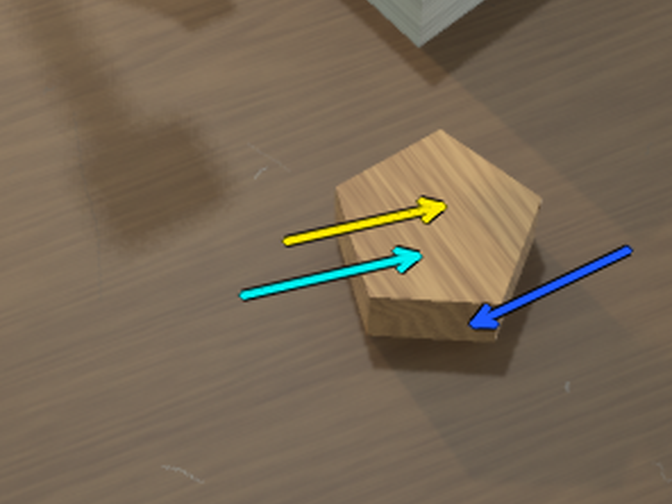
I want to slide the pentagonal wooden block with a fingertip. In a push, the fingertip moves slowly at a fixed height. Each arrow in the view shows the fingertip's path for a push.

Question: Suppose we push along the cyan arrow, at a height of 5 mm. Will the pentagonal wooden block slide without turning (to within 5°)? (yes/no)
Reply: yes

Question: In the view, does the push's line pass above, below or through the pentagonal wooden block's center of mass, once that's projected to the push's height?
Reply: Through it

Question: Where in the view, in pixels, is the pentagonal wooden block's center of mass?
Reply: (435, 241)

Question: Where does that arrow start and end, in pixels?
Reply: From (243, 295) to (416, 255)
